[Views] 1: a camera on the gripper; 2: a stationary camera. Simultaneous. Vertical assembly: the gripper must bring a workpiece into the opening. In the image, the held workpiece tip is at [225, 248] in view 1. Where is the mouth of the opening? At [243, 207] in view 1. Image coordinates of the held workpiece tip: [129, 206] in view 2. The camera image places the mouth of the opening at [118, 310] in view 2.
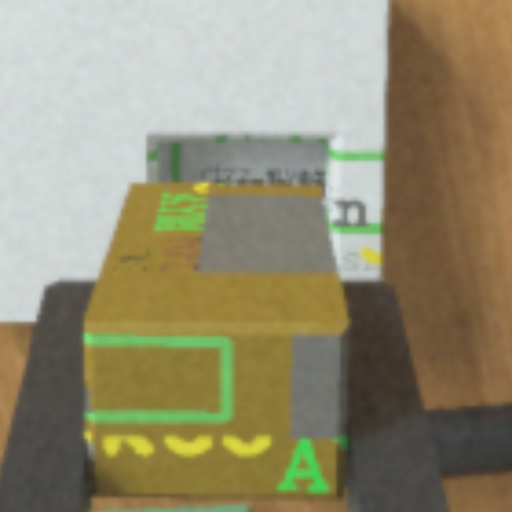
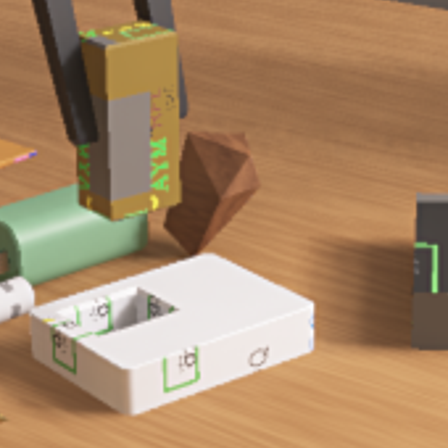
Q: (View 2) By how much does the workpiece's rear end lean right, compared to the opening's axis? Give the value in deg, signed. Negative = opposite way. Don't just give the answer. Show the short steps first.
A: Tip at [129, 206]
30 mm back along its center line: [125, 91]
If it were straight, that would be at [124, 92]
The difference has a component of 1.4 px right
At about 4.03 px/mm, that's 1.4 / 4.03 = 0.3 mm
Its rear end leans asin(0.3 / 30) = 1° that way, so its tip points left
Final answer: 1
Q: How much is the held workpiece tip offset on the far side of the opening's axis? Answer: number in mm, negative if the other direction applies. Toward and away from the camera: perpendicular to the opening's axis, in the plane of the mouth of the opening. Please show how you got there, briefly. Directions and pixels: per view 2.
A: View 2: tip at [129, 206], opening at [118, 310]
View 1: tip at [225, 248], opening at [243, 207]
Let g be the gap along the axis, d the offset away from view 2's camera, and s the offset to the right in view 2
s ≈ 4.0 mm
In view 2 it looks 26.5 mm out along the axis: 0.91 g + 0.41 d = 26.5
In view 1 it looks 4.5 mm out along the axis: 0.27 g + 0.78 d - 0.57 s = 4.5
Solving: g = 29.9 mm, d = -1.6 mm
Final answer: -1.6
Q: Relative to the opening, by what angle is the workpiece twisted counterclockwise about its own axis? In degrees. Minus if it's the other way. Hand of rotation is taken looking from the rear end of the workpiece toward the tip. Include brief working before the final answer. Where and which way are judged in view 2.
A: Across its tip, its midline runs from [97, 214] to [160, 197]
Matched to the opening, that would run from [97, 214] to [160, 197]
So it's rolled about 0°
Final answer: 0
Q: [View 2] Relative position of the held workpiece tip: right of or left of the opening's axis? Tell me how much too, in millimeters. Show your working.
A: Tip at [129, 206], opening at [118, 310]
Gap along the axis ≈ 29.8 mm
Pushed straight in, it lands at [133, 312]
Its miss has a component of 15.0 px right
Scale that way ≈ 3.78 px/mm
Offset = 15.0 / 3.78 = 4.0 mm
Final answer: Right, 4.0 mm
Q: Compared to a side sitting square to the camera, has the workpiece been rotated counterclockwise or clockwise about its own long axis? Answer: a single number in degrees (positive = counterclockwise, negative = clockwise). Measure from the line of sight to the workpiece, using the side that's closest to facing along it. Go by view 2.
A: 34
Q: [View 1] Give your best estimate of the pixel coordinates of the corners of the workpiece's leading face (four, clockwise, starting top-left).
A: [137, 188], [313, 189], [310, 307], [139, 306]
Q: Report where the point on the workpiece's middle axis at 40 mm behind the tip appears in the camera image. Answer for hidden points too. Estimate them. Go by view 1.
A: [217, 392]
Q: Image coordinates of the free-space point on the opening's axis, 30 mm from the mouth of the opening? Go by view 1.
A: [247, 278]
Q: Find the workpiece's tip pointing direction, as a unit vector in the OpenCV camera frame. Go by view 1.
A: [0.02, -0.28, 0.96]
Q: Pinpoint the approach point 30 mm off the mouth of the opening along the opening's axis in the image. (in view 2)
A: [113, 204]
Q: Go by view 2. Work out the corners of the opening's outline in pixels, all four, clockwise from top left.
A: [62, 311], [135, 288], [174, 309], [100, 334]
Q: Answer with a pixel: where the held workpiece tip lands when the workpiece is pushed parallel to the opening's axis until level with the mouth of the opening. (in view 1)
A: [225, 182]
